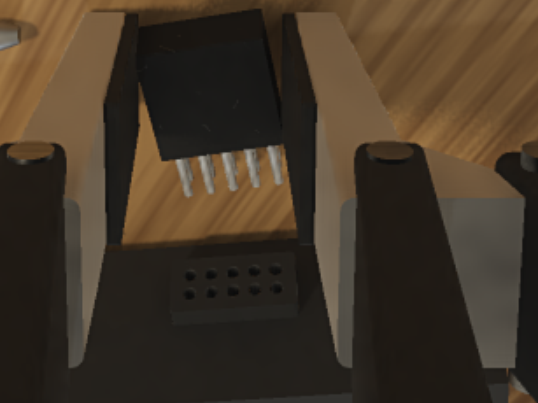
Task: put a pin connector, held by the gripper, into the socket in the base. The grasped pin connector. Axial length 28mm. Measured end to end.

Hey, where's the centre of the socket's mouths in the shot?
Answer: (232, 281)
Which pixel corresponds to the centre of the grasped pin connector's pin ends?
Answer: (233, 179)
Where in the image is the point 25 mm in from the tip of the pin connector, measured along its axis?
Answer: (201, 47)
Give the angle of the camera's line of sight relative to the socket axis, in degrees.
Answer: 37 deg
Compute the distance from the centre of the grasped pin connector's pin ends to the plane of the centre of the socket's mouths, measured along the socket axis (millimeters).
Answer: 20 mm
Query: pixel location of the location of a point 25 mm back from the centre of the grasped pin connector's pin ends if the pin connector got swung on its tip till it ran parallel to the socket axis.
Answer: (215, 61)
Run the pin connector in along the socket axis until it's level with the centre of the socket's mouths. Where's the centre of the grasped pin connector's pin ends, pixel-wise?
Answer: (246, 262)
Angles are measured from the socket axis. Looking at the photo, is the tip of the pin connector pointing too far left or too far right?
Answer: It's pointing too far right.
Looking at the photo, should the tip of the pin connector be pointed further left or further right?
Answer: It should be pointed further left.
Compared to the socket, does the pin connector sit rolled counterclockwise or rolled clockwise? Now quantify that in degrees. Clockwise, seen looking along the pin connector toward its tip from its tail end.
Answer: 0 deg
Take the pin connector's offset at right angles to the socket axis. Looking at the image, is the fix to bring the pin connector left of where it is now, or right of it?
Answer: The fix is to bring it left.
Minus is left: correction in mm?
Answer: -3 mm
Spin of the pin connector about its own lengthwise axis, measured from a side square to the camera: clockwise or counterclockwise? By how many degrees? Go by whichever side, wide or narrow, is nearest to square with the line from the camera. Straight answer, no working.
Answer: Clockwise, 9 deg
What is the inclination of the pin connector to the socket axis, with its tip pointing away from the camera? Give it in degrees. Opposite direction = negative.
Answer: -9
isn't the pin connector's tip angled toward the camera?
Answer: yes
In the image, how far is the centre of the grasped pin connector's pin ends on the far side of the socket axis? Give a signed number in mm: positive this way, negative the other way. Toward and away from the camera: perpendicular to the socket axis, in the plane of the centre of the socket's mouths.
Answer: +3
